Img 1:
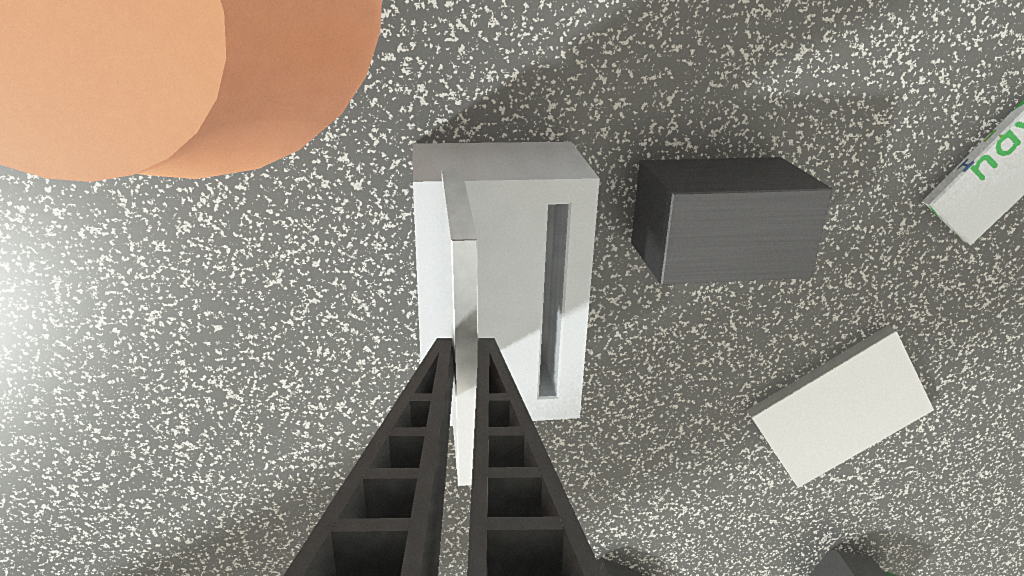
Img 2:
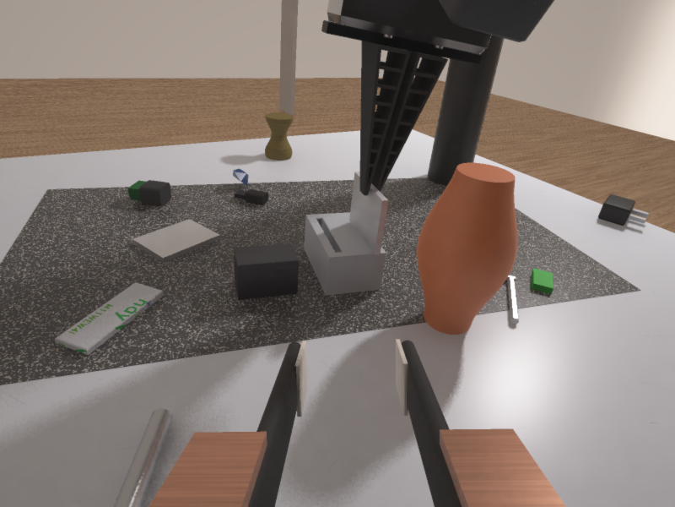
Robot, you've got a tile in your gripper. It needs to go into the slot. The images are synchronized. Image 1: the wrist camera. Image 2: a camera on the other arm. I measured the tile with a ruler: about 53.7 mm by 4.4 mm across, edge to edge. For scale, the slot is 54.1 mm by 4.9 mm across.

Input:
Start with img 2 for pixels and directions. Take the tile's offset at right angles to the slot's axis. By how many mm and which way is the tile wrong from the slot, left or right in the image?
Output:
26 mm right
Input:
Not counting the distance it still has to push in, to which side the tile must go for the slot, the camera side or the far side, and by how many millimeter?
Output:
To the far side, 1 mm.
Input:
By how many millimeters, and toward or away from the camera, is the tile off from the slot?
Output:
1 mm toward the camera.
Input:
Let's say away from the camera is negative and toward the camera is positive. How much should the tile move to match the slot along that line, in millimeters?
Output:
-1 mm
